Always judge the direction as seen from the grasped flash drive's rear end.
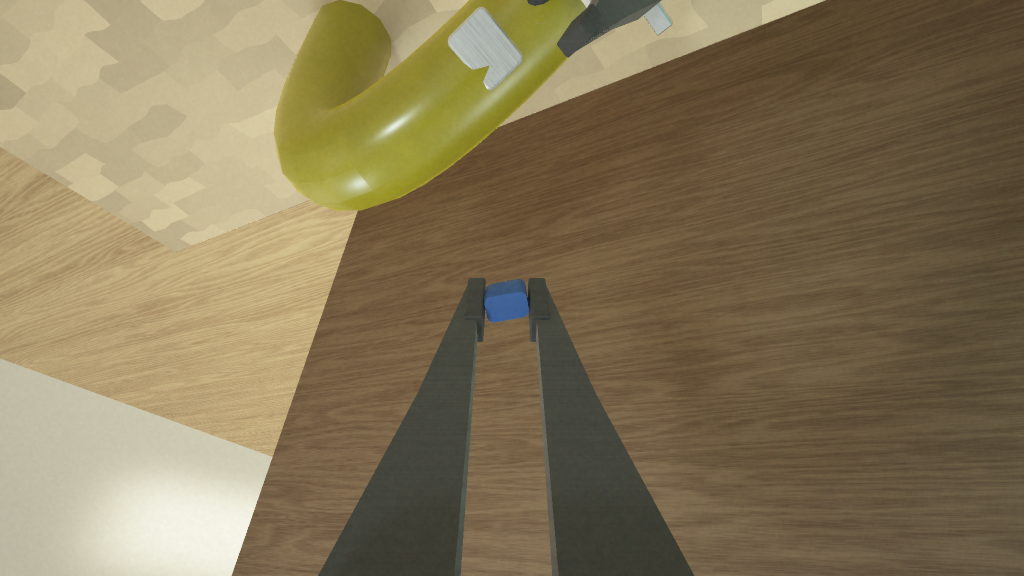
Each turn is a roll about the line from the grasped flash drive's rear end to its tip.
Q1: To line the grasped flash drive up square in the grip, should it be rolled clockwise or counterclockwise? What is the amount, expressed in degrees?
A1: Clockwise, 11°

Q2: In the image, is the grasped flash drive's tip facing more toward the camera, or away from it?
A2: Away
